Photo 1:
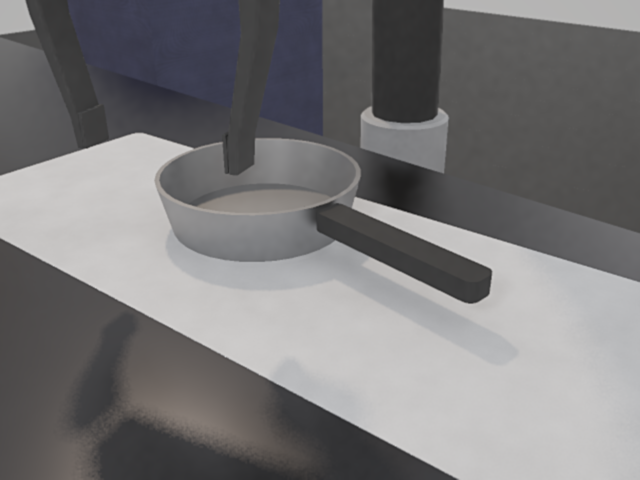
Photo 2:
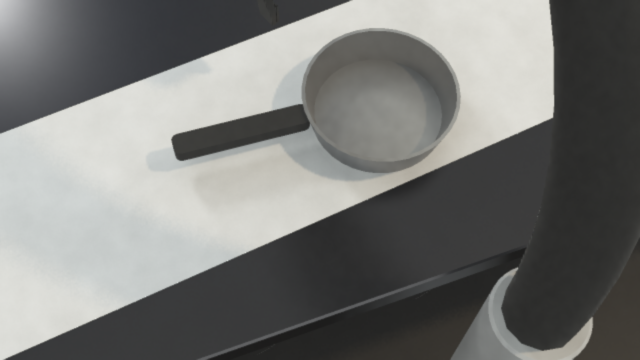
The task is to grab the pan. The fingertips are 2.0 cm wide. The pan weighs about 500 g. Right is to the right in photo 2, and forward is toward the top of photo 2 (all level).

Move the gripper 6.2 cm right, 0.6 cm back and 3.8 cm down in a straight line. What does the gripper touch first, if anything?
Nothing
